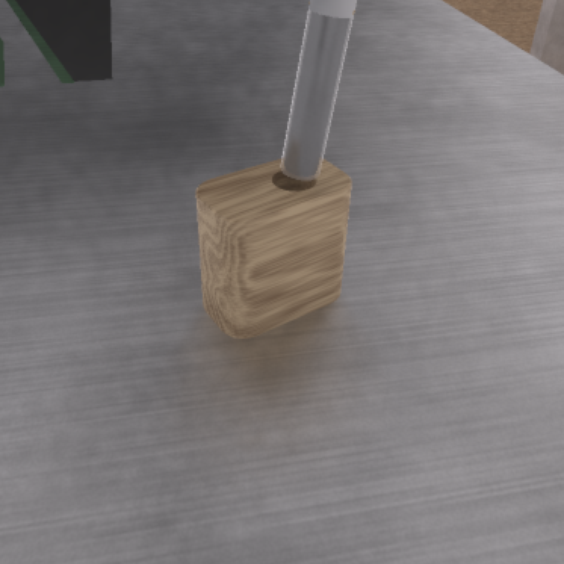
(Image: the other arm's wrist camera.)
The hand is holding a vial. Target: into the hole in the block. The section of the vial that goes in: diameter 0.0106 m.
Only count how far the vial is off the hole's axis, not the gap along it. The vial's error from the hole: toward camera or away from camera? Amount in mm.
Toward camera, 2 mm.
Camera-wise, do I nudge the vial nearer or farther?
farther
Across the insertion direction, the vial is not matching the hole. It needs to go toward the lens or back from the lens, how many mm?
Back from the lens, 2 mm.
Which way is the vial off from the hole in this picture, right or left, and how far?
Right, 1 mm
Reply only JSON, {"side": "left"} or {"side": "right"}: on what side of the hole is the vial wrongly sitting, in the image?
{"side": "right"}
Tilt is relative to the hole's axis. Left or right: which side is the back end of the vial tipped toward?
Right
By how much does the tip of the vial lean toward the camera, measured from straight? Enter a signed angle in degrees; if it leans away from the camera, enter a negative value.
5°
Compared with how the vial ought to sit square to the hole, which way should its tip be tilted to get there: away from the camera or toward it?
Away from the camera
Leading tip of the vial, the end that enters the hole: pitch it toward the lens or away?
Away
